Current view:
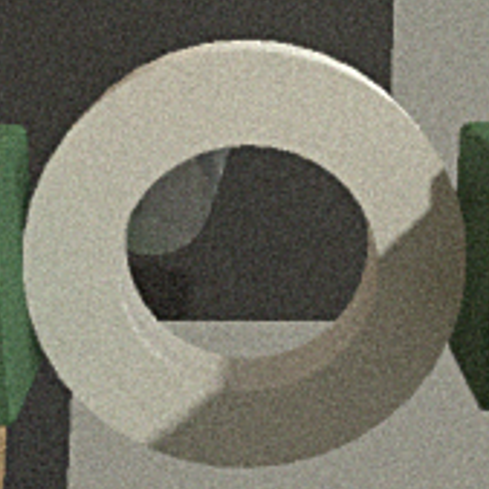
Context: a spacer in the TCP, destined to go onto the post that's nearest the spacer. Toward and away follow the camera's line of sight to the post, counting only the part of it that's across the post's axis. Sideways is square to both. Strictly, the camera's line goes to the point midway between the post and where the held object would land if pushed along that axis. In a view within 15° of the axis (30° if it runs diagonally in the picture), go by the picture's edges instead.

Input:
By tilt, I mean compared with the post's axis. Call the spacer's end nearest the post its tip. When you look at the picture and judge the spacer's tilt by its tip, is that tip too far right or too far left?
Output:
The tip is too far left.
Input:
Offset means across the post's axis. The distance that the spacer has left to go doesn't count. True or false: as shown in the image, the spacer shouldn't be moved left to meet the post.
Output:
False
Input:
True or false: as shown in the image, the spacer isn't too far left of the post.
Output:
True
